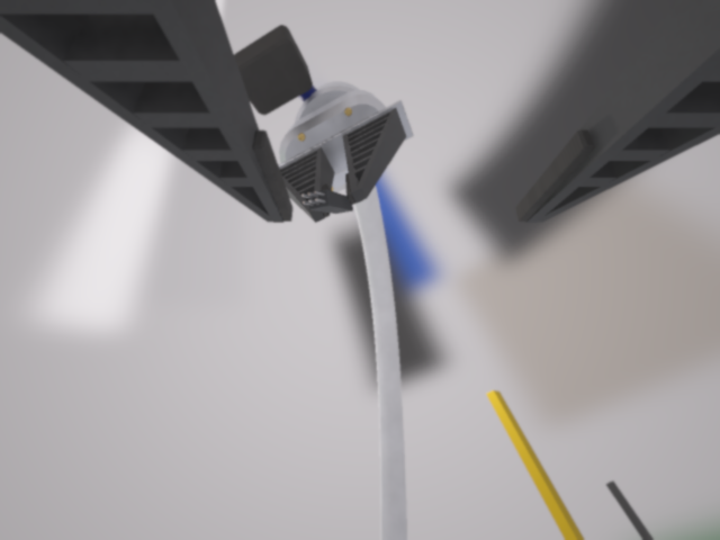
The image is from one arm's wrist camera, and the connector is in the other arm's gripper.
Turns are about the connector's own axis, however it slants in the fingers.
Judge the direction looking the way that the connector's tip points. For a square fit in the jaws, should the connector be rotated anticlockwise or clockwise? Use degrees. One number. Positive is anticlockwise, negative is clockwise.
-16

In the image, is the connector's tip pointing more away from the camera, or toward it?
Toward
